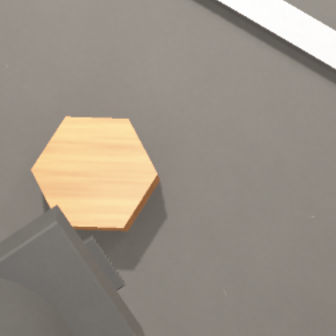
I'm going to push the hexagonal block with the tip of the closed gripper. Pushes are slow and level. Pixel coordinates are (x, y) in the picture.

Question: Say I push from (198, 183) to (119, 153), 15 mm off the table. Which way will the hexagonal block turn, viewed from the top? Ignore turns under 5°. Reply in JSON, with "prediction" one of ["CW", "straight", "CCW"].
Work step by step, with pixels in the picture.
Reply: In the picture, it goes mostly left.
The center of mass is at (97, 175).
The push's line passes above the center of mass.
Pushing left, above the center of mass, turns it counterclockwise.
Answer: {"prediction": "CCW"}
